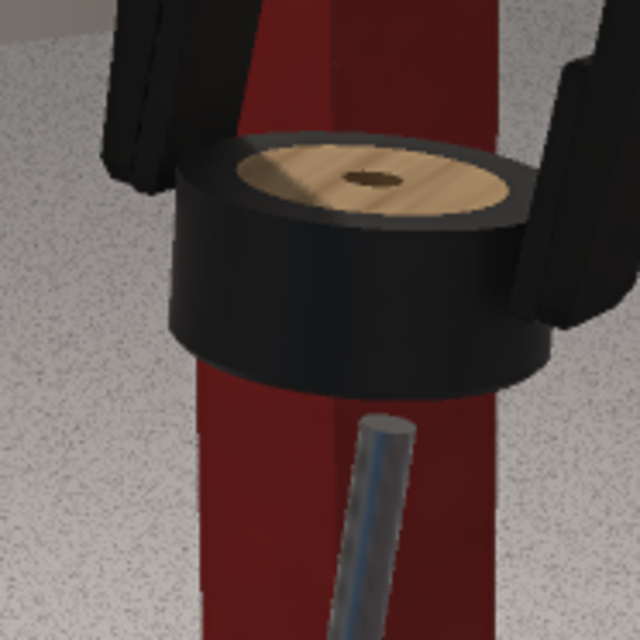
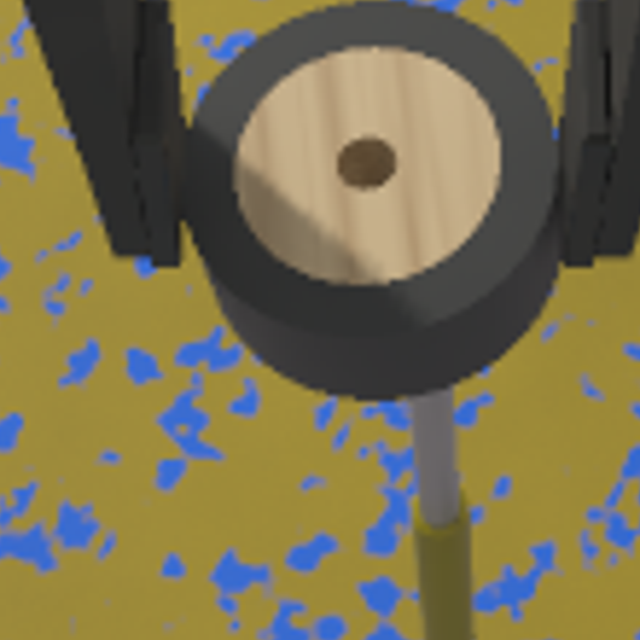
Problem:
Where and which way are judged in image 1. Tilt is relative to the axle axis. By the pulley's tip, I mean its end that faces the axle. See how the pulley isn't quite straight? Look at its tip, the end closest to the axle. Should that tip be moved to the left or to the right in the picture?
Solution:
Left
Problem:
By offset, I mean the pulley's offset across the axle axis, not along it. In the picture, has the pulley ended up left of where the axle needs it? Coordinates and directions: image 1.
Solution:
Yes
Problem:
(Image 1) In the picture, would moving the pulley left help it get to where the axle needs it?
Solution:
No
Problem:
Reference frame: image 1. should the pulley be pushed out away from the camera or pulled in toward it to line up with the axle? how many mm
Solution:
pushed out away from the camera, 1.0 mm
